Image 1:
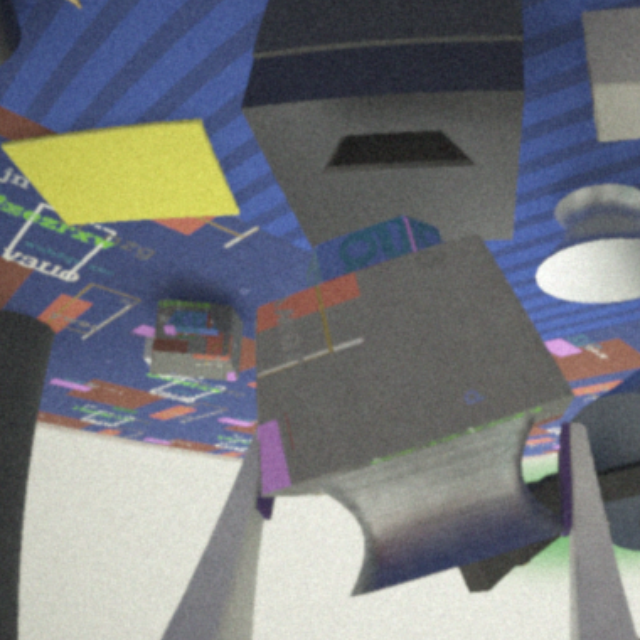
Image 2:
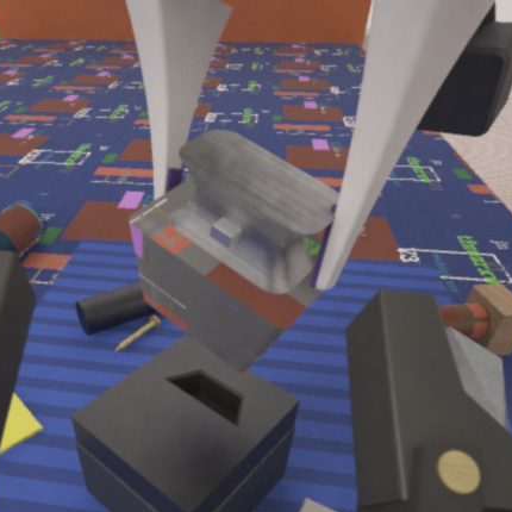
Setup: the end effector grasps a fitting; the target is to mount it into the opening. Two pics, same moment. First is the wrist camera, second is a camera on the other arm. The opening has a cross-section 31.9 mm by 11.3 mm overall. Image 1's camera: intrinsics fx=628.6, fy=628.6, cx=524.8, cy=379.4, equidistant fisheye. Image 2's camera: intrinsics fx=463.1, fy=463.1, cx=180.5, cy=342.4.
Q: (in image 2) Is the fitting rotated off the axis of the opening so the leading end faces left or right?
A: left

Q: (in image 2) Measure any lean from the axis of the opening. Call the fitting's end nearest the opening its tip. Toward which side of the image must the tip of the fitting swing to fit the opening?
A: Right

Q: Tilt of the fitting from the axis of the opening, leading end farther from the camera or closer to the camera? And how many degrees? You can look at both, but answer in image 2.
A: farther, 14°

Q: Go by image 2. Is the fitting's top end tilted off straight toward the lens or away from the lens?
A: Toward the lens, 14 degrees.

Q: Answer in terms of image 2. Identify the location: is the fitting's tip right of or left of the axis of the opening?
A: left

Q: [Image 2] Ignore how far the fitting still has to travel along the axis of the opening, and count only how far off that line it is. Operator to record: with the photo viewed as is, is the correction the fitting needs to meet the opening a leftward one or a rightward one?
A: Rightward

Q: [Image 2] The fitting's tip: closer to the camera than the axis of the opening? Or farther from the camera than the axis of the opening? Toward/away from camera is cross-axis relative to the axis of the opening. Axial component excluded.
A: farther

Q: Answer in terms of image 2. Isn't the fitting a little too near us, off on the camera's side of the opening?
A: No

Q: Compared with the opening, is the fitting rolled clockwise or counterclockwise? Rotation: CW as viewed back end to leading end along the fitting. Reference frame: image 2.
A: counterclockwise

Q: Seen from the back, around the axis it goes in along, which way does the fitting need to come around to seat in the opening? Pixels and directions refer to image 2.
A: Clockwise
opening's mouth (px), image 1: [395, 151]
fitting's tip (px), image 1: [364, 238]
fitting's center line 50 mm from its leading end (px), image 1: [440, 493]
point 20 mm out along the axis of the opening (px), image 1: [390, 232]
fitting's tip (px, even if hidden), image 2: [209, 332]
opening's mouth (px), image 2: [210, 391]
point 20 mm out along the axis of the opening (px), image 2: [212, 350]
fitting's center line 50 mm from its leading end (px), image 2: [247, 218]
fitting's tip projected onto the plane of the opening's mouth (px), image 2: [207, 380]
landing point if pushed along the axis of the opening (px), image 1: [372, 142]
